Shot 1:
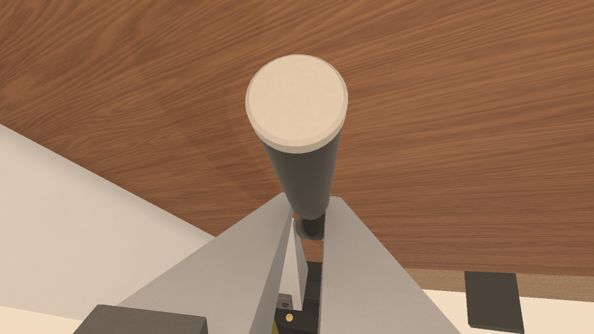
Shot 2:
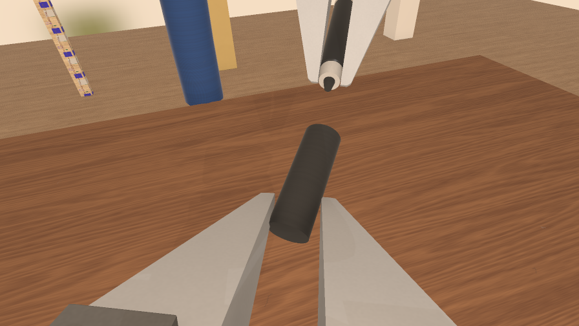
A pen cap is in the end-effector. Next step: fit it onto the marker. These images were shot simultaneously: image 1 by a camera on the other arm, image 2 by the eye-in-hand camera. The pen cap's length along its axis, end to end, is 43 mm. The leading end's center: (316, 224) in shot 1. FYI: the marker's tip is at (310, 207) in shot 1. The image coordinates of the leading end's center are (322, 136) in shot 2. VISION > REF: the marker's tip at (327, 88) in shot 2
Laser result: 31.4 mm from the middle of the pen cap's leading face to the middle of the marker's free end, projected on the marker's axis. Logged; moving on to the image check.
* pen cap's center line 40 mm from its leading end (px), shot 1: (307, 226)
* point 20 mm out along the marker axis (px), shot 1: (311, 215)
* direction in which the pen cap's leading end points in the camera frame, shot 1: [0.06, -0.21, -0.97]
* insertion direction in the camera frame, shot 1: [-0.06, -0.29, -0.95]
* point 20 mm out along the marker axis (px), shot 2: (321, 118)
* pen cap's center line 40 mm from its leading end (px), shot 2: (290, 226)
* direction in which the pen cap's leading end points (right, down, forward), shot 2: [0.33, -0.79, 0.51]
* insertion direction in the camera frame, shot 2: [0.20, -0.78, 0.59]
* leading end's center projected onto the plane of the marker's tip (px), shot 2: (332, 86)
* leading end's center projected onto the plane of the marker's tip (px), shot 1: (315, 213)
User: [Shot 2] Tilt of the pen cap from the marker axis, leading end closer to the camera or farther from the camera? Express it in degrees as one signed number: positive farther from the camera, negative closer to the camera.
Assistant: -5
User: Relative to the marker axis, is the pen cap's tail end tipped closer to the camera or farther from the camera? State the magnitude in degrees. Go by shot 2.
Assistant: farther, 5°
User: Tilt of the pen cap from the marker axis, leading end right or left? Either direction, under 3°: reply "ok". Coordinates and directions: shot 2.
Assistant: right
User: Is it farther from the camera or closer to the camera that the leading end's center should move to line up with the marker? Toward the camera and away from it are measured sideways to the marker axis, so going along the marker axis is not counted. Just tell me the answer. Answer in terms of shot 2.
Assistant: farther
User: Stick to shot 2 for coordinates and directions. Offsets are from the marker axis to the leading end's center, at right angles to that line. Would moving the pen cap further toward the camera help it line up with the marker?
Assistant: No
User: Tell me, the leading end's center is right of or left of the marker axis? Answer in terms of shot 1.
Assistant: right
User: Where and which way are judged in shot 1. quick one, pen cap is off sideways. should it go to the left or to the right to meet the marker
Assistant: to the left
